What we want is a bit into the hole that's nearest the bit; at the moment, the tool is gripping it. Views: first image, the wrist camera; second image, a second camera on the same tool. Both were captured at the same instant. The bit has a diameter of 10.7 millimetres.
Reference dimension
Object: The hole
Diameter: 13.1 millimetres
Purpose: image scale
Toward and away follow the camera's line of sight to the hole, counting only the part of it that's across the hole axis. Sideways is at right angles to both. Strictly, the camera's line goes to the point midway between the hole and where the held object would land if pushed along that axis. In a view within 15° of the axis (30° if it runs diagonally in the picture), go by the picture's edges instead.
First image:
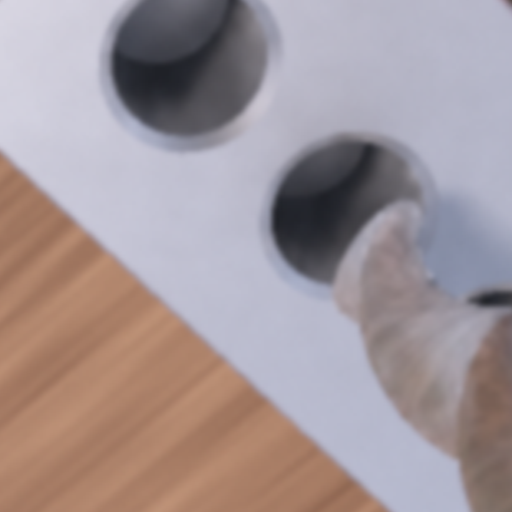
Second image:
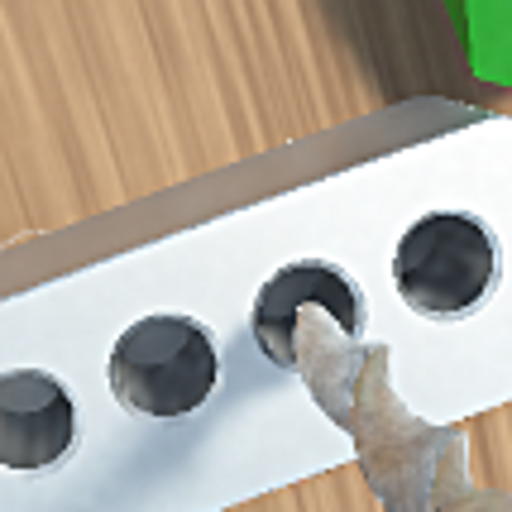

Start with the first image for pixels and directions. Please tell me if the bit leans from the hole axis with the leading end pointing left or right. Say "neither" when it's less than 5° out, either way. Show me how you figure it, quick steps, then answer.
Leading end at (376, 257)
30 mm back along its center line: (481, 392)
If it were straight, that would be at (462, 404)
The difference has a component of 22.9 px right
At about 15.35 px/mm, that's 22.9 / 15.35 = 1.5 mm
Its back end leans asin(1.5 / 30) = 3° that way, so its leading end points left
Answer: neither
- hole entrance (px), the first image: (349, 218)
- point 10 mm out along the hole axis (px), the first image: (371, 257)
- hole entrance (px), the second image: (310, 316)
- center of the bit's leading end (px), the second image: (325, 338)
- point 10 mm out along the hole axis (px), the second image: (327, 335)
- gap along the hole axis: 9.9 mm
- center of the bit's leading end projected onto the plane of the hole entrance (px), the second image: (308, 319)
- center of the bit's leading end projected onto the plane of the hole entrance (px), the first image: (354, 218)
